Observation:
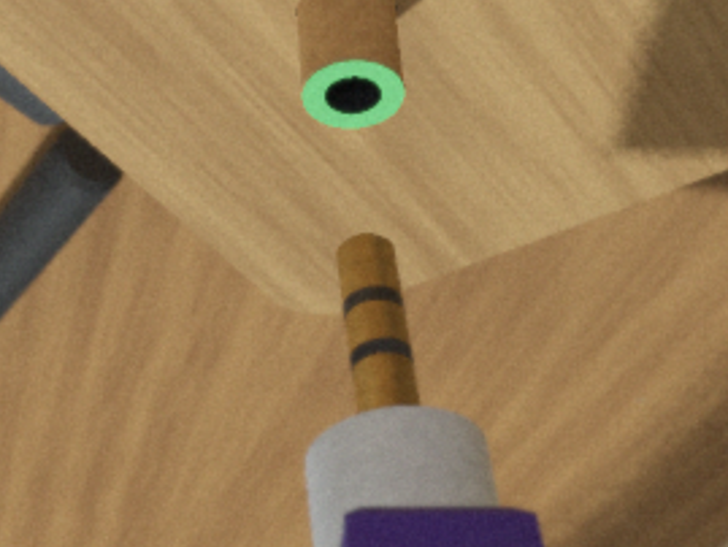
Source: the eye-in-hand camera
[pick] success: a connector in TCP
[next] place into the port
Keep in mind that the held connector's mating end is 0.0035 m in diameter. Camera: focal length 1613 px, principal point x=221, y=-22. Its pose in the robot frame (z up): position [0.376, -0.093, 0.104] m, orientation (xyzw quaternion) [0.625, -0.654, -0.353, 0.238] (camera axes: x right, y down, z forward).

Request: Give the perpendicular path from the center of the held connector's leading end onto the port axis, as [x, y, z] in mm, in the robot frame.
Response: [0.6, -0.1, -0.1]
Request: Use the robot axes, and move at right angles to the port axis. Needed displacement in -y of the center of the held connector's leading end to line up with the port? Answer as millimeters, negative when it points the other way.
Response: 0.1
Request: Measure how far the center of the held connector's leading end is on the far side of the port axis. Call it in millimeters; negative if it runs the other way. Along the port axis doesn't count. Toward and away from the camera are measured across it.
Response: 0.6
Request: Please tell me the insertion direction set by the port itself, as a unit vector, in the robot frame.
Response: [-0.08, 0.14, -0.99]
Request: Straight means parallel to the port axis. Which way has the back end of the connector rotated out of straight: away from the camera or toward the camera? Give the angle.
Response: Toward the camera, 2°
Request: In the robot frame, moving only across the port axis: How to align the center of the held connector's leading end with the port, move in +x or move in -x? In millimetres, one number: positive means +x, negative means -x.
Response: 0.6
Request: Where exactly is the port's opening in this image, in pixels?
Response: x=353, y=95
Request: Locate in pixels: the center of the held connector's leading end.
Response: x=364, y=245
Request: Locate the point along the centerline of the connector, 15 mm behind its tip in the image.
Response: x=398, y=473
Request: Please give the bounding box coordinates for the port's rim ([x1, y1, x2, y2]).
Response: [324, 75, 381, 113]
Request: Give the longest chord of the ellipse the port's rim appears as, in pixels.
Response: 58 px
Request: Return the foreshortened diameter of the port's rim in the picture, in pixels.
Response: 38 px
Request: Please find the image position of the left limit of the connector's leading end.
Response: x=343, y=247
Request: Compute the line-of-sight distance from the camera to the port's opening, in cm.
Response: 10.4 cm
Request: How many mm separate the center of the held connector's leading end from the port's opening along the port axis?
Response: 11.3 mm
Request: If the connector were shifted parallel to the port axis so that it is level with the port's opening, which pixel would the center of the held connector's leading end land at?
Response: x=352, y=101
